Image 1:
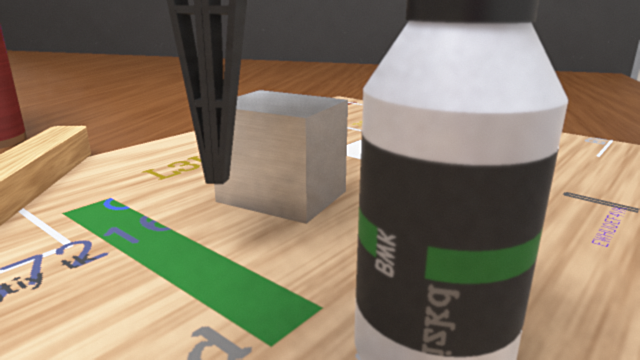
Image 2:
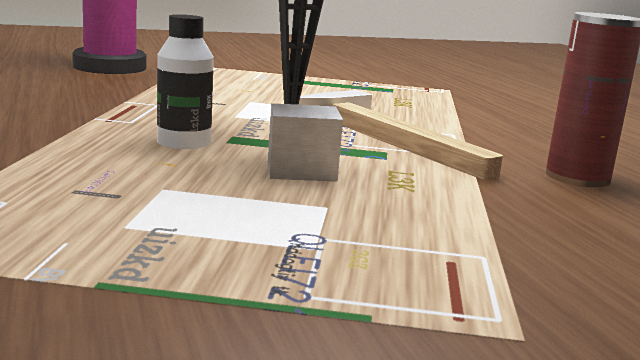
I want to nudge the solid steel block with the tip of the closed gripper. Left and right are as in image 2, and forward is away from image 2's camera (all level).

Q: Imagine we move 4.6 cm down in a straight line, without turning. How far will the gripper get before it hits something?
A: About 3.0 cm
